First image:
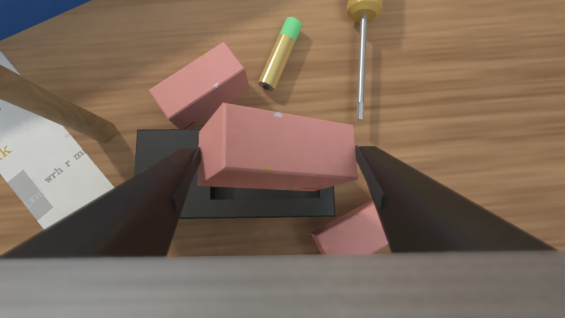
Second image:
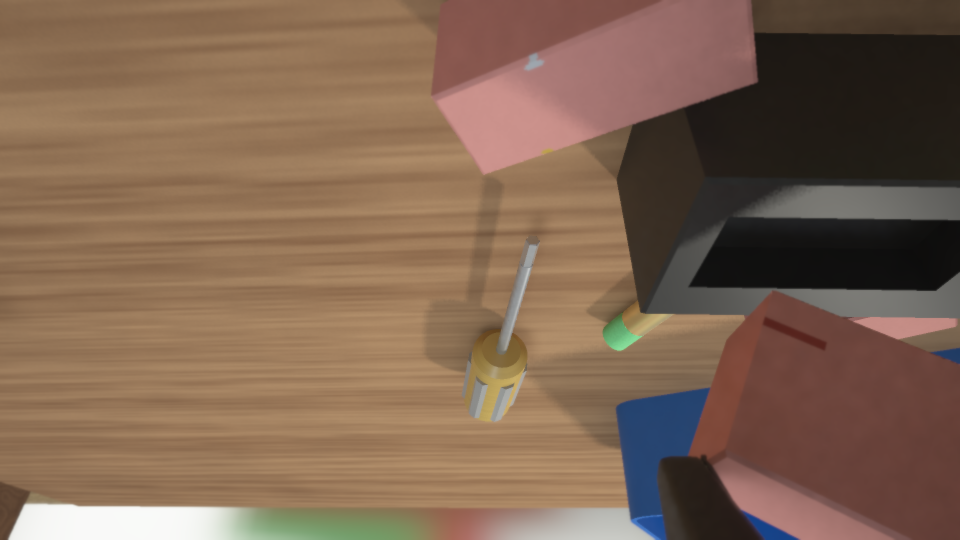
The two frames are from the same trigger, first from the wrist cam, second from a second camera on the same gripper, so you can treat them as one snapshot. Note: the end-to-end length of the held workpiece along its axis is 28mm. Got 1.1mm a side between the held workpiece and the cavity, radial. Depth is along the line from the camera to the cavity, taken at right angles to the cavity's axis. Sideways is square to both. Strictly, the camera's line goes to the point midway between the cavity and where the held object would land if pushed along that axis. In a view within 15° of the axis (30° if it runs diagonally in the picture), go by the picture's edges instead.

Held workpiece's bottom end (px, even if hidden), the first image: (259, 164)
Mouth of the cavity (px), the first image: (265, 174)
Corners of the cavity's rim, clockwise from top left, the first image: (211, 152), (318, 150), (320, 198), (209, 199)
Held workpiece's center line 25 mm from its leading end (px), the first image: (292, 146)
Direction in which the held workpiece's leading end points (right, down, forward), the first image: [-0.47, 0.23, 0.85]
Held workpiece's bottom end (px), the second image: (895, 375)
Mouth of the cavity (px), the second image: (841, 257)
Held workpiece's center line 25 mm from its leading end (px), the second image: (871, 529)
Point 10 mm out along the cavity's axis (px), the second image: (863, 304)
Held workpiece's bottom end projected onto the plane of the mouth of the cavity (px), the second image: (843, 261)
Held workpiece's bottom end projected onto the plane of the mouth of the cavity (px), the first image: (262, 171)

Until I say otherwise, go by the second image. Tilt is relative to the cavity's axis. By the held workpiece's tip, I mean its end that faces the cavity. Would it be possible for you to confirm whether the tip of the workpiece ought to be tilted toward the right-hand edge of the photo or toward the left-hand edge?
It ought to be tilted toward the left-hand edge.

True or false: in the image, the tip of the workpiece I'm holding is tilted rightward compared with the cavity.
True

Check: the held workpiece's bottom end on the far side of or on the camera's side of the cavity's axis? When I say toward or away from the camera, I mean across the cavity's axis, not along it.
Far side

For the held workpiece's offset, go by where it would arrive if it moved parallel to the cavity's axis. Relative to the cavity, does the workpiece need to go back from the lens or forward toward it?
Forward toward the lens, 1.9 mm.

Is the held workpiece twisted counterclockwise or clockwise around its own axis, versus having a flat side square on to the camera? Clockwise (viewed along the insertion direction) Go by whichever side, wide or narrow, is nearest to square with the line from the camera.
Clockwise

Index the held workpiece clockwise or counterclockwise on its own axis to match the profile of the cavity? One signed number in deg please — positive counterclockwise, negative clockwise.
0

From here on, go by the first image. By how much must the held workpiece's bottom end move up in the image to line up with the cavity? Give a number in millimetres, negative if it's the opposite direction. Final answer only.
-1.4
